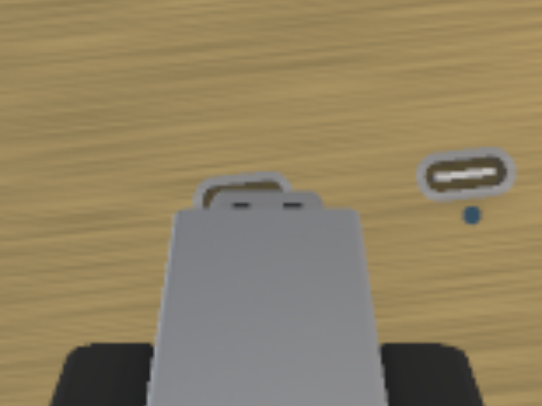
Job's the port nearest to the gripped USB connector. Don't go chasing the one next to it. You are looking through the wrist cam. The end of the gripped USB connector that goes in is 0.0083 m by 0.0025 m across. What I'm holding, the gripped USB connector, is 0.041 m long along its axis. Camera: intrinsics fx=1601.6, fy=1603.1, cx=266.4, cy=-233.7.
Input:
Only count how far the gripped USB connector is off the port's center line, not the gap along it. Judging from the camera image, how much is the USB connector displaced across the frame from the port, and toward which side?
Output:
3.3 mm toward the right
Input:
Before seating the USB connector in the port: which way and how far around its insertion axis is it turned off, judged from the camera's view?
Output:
clockwise 6°
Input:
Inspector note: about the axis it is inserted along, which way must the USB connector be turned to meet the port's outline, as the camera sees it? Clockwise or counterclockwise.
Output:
counterclockwise
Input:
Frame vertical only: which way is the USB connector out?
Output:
Toward the bottom
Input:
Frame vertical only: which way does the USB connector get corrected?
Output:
Toward the top
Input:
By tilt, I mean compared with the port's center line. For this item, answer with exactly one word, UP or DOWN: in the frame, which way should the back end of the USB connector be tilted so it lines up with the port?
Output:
UP
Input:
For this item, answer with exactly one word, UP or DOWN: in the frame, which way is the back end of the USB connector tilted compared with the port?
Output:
DOWN
